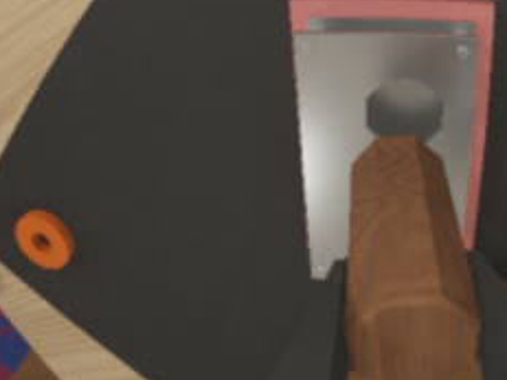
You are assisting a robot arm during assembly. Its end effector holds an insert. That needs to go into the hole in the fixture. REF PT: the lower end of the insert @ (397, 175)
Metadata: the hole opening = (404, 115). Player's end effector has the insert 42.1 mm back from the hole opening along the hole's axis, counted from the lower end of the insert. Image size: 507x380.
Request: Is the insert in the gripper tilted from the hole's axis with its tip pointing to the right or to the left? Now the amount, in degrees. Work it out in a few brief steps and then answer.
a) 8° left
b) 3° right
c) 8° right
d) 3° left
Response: Tip at (397, 175)
50 mm back along its center line: (407, 274)
If it were straight, that would be at (381, 272)
The difference has a component of 26.2 px to the right
At about 3.99 px/mm, that's 26.2 / 3.99 = 6.6 mm
Its back end leans asin(6.6 / 50) = 8° that way, so its tip points to the left
Answer: a
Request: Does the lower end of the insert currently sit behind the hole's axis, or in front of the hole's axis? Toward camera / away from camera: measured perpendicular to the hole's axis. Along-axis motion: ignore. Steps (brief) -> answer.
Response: Tip at (397, 175), hole at (404, 115)
Gap along the axis ≈ 42.1 mm
Pushed straight in, it lands at (405, 123)
Its miss has a component of 6.8 px away from the viewer
Scale that way ≈ 2.37 px/mm
Offset = 6.8 / 2.37 = 2.9 mm
Answer: Behind
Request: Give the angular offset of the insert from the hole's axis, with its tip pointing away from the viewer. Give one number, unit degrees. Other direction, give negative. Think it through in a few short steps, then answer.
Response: Tip at (397, 175)
50 mm back along its center line: (407, 274)
If it were straight, that would be at (381, 272)
The difference has a component of 1.8 px toward the viewer
At about 3.12 px/mm, that's 1.8 / 3.12 = 0.6 mm
Its back end leans asin(0.6 / 50) = 1° that way, so its tip points away from the viewer
Answer: +1
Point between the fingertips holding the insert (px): (407, 269)
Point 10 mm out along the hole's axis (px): (402, 126)
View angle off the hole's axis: 23°
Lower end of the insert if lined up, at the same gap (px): (395, 167)
